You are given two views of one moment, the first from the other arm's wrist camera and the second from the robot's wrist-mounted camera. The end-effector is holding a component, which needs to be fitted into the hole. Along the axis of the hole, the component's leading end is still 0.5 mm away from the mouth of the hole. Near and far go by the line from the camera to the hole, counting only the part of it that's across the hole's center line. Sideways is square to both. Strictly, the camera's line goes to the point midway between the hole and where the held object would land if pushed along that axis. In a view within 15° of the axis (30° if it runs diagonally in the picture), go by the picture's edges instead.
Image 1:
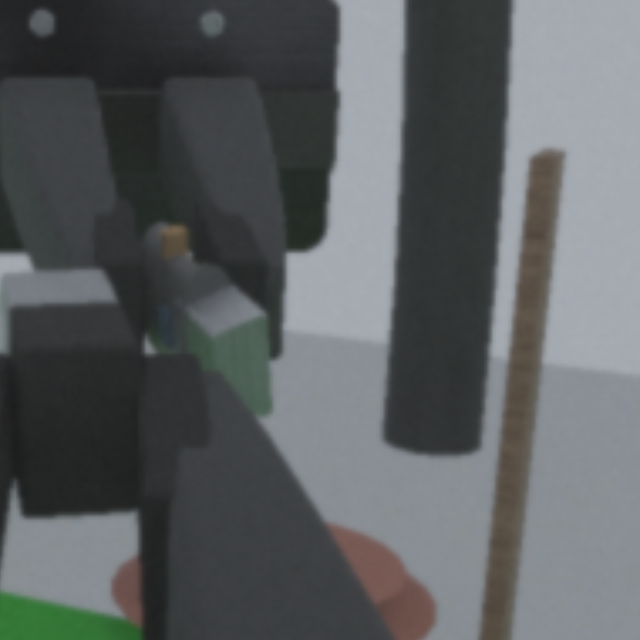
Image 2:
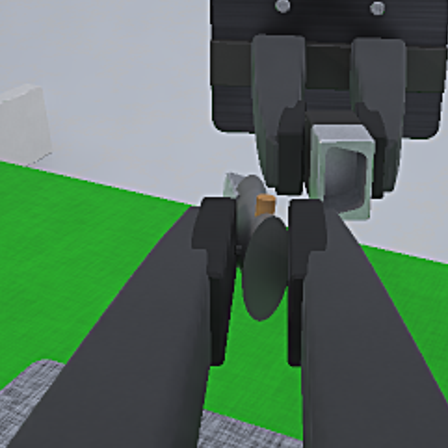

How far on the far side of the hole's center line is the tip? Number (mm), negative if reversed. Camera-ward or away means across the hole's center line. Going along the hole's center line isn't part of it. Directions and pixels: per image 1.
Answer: +12.8
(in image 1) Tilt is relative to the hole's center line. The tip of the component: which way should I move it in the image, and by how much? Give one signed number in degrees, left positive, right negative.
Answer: 6°
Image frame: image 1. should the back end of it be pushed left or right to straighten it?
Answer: right
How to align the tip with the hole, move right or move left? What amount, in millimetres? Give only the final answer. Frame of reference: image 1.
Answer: 17.8 mm left
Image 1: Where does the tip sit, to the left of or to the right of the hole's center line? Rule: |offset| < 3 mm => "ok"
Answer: Right
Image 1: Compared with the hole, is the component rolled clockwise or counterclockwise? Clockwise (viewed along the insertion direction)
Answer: Clockwise
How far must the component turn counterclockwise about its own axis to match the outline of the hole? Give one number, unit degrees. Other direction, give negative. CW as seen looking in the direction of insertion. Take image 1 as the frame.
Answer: +6
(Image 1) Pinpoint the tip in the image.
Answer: [243, 370]
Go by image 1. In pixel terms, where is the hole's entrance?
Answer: [53, 346]
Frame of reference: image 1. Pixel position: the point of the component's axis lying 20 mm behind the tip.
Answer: [189, 316]
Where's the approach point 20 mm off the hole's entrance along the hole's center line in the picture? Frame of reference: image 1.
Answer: [36, 291]
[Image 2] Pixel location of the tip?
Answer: [238, 202]
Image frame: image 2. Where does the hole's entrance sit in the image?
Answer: [345, 181]
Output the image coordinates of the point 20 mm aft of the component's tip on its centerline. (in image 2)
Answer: [255, 243]
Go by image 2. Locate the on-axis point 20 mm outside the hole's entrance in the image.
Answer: [364, 218]
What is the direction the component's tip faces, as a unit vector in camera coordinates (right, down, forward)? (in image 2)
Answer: [-0.22, -0.37, 0.90]
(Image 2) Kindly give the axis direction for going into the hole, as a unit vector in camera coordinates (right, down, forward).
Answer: [-0.11, -0.36, 0.93]
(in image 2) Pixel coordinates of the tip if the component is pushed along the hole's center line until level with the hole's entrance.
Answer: [238, 201]
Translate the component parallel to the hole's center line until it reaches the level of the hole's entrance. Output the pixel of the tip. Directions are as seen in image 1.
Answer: [244, 372]
